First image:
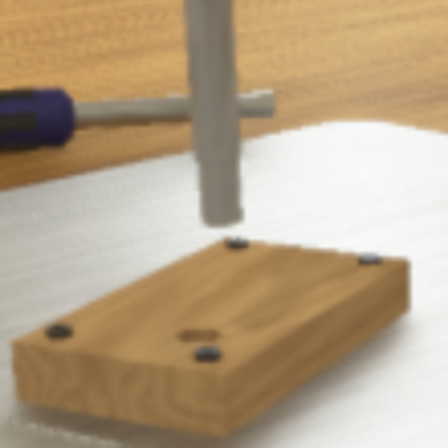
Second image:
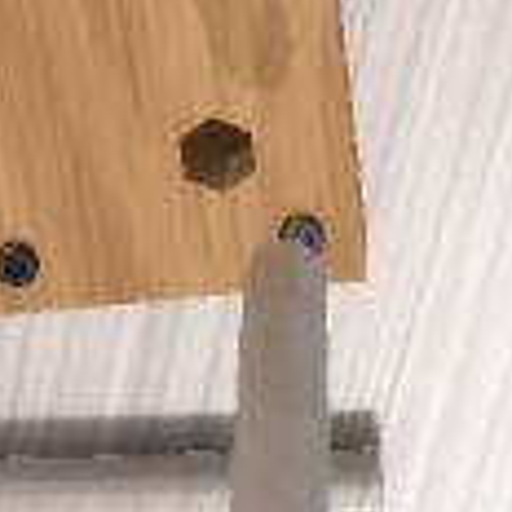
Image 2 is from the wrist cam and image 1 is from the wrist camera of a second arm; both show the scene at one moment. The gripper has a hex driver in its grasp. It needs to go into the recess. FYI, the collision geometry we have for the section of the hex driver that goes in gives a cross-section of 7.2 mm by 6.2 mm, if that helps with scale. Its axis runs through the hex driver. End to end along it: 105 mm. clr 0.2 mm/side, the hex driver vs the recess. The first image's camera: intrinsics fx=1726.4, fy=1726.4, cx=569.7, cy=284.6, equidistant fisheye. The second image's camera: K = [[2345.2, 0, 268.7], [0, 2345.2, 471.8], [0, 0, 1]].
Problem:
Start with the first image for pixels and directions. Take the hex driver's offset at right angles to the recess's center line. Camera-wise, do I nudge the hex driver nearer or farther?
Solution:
farther
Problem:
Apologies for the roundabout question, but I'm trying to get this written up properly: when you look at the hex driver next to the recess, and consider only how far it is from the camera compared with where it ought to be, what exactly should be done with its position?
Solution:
Move it farther from the camera
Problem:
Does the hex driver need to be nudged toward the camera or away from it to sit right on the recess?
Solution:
Away from it
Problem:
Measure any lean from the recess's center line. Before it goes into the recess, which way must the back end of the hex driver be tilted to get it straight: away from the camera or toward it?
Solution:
The back end must be tilted 5° away from the camera.
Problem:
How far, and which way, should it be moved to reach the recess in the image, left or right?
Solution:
4.2 mm left
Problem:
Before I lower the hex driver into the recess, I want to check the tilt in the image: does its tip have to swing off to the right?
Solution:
No
